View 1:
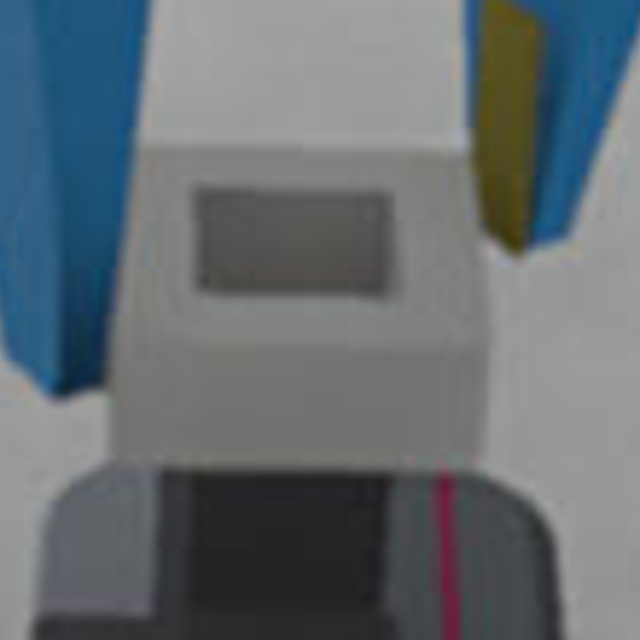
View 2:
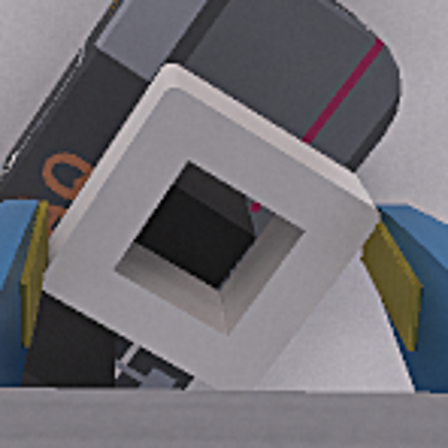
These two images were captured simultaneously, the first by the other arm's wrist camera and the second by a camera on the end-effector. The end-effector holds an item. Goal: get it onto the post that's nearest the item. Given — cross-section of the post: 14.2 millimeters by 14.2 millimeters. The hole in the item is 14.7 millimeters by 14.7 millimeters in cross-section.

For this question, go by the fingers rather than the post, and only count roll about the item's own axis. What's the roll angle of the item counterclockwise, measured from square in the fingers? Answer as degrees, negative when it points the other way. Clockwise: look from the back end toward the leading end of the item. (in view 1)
-31.7
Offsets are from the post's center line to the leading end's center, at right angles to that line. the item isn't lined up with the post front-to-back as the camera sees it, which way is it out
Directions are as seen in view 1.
back, away from the camera
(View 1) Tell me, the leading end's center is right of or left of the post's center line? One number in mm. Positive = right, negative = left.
-0.3
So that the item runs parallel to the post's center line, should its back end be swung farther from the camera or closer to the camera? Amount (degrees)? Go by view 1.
0.0°
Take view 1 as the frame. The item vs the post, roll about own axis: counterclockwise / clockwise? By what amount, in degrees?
1.8° counterclockwise
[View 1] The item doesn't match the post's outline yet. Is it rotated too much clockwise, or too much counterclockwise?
It's rotated too much counterclockwise.
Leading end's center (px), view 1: [290, 366]
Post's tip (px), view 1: [291, 415]
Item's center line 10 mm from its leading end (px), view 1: [296, 249]
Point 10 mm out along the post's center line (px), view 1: [297, 297]
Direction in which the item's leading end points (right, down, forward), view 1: [-0.05, 0.83, 0.56]
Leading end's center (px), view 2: [201, 212]
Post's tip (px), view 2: [172, 252]
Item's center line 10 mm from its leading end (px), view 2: [208, 248]
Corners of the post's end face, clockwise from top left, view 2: [156, 173], [256, 237], [187, 328], [88, 267]
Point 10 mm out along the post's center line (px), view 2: [175, 291]
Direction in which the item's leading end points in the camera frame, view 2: [0.00, -0.26, 0.96]
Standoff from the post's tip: 0.2 mm
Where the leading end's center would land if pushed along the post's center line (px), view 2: [201, 211]
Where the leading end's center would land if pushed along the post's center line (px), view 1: [290, 368]
